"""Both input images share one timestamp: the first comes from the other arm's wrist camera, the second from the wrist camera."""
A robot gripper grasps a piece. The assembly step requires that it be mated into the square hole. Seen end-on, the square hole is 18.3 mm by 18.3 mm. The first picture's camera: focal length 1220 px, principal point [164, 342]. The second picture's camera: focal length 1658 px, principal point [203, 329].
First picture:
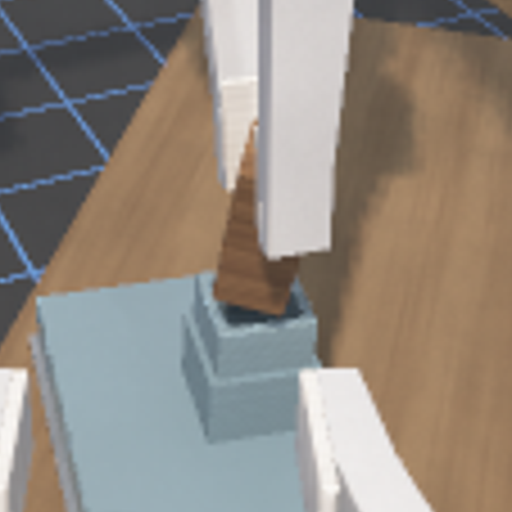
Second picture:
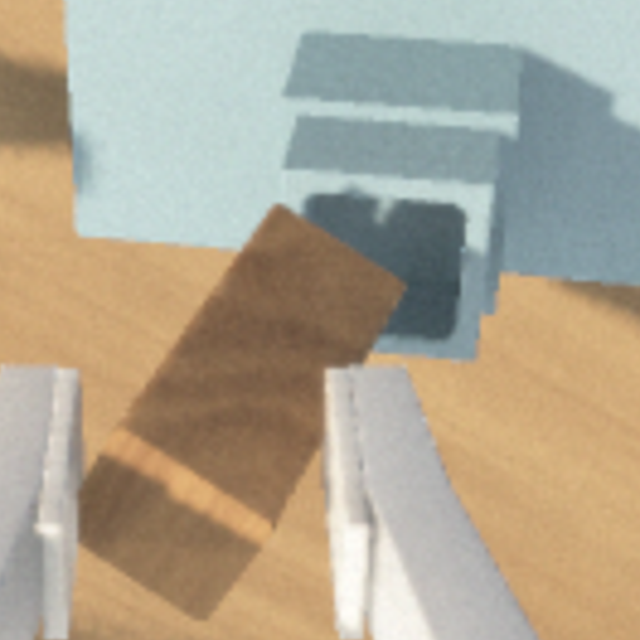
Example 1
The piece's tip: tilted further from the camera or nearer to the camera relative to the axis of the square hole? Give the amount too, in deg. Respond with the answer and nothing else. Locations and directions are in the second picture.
nearer, 4°
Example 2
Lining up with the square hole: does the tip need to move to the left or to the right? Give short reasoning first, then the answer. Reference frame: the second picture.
Tip at [308, 293], square hole at [381, 269]
Gap along the axis ≈ 11.3 mm
Pushed straight in, it lands at [320, 241]
Its miss has a component of 65.1 px to the left
Scale that way ≈ 8.74 px/mm
Offset = 65.1 / 8.74 = 7.4 mm
So: right
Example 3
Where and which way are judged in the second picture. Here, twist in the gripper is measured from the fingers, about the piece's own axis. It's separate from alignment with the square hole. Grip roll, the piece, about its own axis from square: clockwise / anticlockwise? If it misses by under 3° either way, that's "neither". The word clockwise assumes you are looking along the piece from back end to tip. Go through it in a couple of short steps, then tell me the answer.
Across its tip, its midline runs from [243, 252] to [372, 335]
Square in the fingers, that would run from [236, 276] to [381, 310]
So it's rolled about 25° clockwise
So: clockwise
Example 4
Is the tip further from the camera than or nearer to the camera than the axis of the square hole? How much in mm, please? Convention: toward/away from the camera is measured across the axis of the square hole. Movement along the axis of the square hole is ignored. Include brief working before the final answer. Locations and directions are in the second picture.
The second picture: tip at [308, 293], square hole at [381, 269]
The first picture: tip at [253, 280], square hole at [255, 296]
Let g be the gap along the axis, d the offset away from the second picture's camera, and s the offset to the right in the second picture
s ≈ -7.5 mm
In the second picture it looks 3.9 mm out along the axis: 0.52 g + 0.85 d + 0.03 s = 3.9
In the first picture it looks 3.7 mm out along the axis: 0.77 g + 0.13 d + 0.63 s = 3.7
Solving: g = 11.3 mm, d = -2.1 mm
So: nearer, 2.1 mm
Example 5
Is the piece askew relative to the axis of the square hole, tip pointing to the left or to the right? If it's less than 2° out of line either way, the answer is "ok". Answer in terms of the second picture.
right
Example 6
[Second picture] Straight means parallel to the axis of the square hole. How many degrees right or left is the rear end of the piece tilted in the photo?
12° left.
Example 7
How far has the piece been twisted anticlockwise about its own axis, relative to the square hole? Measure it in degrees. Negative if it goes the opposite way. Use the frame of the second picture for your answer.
-26
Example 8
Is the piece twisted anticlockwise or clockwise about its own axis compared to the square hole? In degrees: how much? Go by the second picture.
clockwise, 26°
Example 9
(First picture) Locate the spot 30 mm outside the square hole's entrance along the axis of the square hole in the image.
[263, 193]
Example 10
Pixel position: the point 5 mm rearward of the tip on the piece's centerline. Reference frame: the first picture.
[257, 266]
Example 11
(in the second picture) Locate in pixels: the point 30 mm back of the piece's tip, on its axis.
[203, 461]
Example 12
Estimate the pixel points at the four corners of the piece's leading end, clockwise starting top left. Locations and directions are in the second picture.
[275, 199], [408, 284], [339, 382], [214, 301]
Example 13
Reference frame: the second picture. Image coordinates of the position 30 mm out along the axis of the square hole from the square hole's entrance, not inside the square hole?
[354, 424]
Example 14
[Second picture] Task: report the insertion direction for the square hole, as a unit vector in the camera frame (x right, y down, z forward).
[0.18, -0.55, 0.82]
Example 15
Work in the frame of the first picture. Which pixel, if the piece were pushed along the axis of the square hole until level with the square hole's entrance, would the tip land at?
[251, 317]
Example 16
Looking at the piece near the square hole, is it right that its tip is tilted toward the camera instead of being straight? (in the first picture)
No
